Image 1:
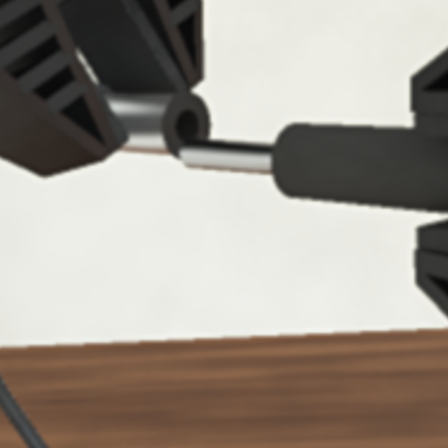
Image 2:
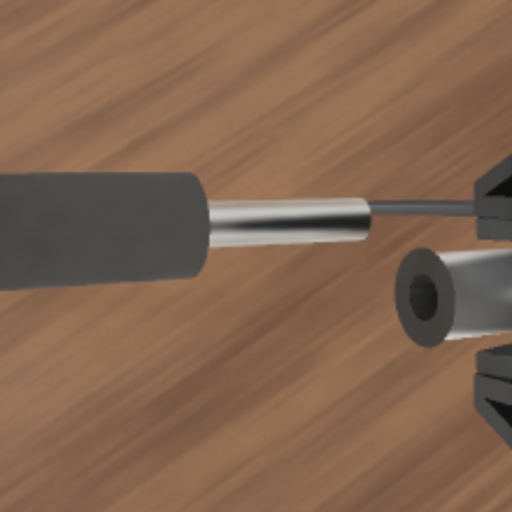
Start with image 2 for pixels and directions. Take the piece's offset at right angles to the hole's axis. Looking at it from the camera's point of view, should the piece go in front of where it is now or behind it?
behind

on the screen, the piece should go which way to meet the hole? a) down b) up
a
